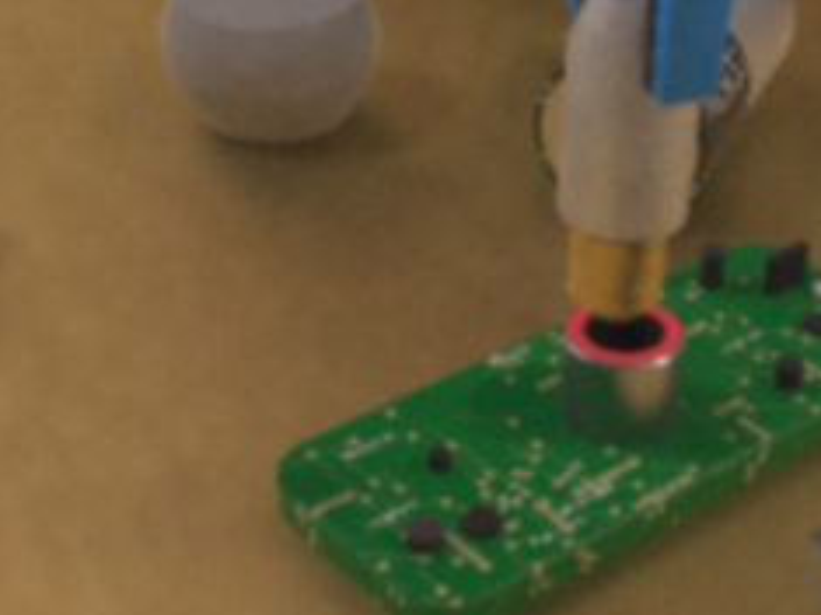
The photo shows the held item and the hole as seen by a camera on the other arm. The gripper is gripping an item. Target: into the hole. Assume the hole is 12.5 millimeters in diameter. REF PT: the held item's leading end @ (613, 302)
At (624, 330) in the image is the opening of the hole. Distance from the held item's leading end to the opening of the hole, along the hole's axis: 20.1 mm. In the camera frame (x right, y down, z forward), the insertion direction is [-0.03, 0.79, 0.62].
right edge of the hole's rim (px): (666, 333)
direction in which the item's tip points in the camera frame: [-0.05, 0.79, 0.61]
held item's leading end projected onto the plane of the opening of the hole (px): (606, 425)

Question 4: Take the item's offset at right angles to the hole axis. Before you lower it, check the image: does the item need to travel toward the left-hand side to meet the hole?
No

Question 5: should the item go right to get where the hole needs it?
yes

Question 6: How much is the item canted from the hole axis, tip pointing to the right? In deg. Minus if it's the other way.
-1

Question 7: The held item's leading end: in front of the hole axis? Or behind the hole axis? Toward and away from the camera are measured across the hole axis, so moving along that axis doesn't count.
in front
